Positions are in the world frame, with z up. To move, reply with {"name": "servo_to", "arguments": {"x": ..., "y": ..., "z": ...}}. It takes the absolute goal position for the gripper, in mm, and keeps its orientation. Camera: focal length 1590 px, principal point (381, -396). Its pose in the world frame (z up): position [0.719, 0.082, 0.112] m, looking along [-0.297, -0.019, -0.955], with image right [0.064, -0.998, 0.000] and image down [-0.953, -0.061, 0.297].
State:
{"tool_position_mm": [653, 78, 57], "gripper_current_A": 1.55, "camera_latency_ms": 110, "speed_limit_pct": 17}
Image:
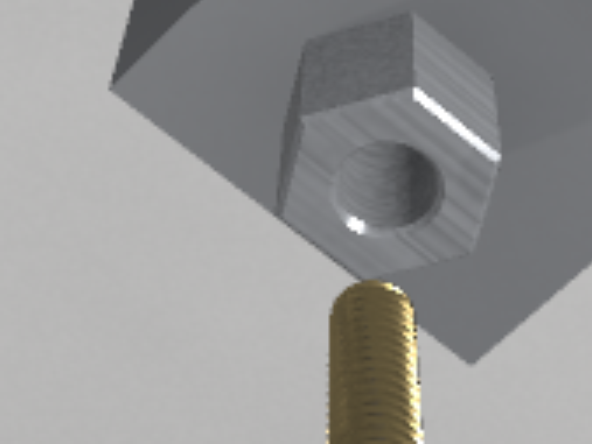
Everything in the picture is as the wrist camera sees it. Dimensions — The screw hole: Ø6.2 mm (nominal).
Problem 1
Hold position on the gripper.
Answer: {"name": "servo_to", "arguments": {"x": 653, "y": 78, "z": 57}}
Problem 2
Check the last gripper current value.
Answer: 1.55 A
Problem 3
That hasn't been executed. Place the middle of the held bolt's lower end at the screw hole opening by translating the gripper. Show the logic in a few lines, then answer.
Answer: Now at [653, 78, 57]
Move by [3, -1, -8]
x: 653 + 3 = 656
y: 78 - 1 = 77
z: 57 - 8 = 49
Final answer: {"name": "servo_to", "arguments": {"x": 656, "y": 77, "z": 49}}
